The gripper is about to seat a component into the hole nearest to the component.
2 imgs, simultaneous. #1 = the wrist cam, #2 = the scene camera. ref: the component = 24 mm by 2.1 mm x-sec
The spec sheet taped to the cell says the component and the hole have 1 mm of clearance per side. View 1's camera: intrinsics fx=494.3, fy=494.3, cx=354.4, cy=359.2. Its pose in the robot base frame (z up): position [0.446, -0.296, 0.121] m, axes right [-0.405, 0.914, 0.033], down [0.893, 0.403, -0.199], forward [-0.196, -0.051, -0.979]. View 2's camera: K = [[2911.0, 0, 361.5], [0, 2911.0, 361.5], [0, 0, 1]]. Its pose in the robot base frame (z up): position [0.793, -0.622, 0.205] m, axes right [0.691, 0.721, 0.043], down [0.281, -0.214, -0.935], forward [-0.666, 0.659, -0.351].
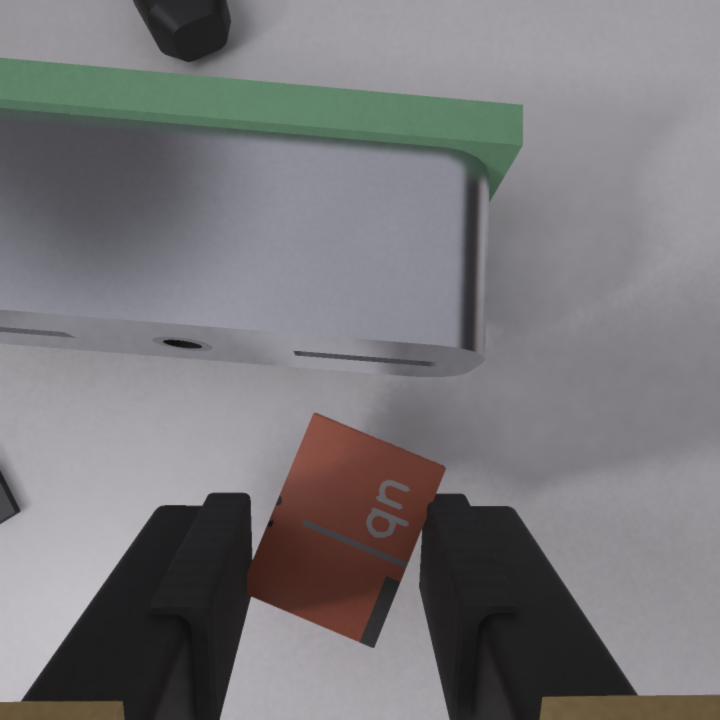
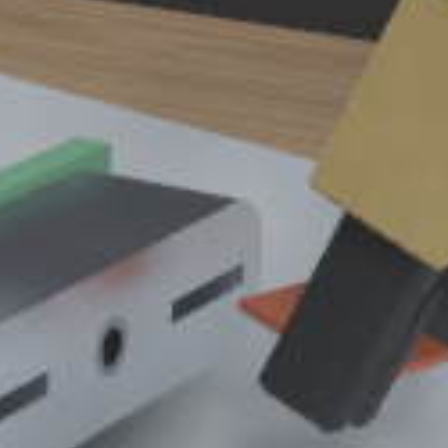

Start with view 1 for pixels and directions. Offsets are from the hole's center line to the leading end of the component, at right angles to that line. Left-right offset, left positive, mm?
-3.2 mm
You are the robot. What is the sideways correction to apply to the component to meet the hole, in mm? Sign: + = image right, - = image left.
-3.2 mm
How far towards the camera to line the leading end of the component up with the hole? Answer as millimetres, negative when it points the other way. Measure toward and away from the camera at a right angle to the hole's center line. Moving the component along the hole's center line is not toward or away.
-2.0
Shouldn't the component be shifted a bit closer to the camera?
No
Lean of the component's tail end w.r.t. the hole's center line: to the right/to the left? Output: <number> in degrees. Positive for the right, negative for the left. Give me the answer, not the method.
-18
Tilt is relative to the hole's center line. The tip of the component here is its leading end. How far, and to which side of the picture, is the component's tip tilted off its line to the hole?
18° to the right
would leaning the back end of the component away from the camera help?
no
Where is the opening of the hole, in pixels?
(366, 359)
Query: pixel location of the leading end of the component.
(379, 439)
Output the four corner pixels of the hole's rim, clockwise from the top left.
(293, 350), (441, 362), (436, 366), (295, 355)
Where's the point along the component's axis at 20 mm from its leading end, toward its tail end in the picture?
(334, 550)
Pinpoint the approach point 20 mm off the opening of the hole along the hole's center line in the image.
(358, 473)
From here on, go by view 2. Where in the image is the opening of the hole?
(208, 292)
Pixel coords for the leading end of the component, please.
(286, 290)
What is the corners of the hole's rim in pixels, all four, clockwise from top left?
(171, 302), (243, 262), (243, 283), (170, 324)
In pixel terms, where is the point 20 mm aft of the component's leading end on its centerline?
(365, 338)
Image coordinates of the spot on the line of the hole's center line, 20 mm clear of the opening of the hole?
(308, 313)
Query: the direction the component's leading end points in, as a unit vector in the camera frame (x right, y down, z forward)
[-0.69, -0.42, 0.58]
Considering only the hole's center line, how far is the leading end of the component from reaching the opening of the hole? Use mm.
14.1 mm
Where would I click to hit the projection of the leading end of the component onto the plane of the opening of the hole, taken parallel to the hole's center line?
(216, 276)
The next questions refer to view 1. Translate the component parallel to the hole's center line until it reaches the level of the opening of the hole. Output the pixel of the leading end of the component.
(384, 357)
